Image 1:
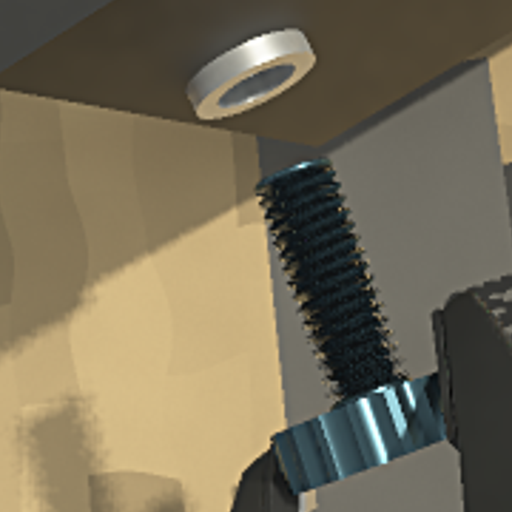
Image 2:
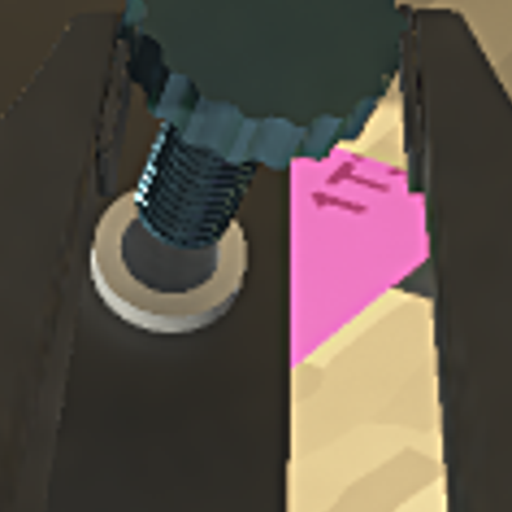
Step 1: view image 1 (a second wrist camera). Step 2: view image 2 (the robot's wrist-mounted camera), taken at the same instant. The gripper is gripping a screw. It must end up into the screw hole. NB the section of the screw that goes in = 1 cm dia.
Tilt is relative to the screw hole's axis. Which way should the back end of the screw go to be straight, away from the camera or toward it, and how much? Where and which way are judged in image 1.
Toward the camera, 2 degrees.

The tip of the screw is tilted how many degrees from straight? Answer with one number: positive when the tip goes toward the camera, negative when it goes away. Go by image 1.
+2°

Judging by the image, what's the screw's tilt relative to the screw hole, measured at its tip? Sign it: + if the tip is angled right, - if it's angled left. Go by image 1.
7°

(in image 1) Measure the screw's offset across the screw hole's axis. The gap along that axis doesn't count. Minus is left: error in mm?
-1 mm

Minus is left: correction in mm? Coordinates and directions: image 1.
1 mm

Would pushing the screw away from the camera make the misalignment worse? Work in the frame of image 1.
No
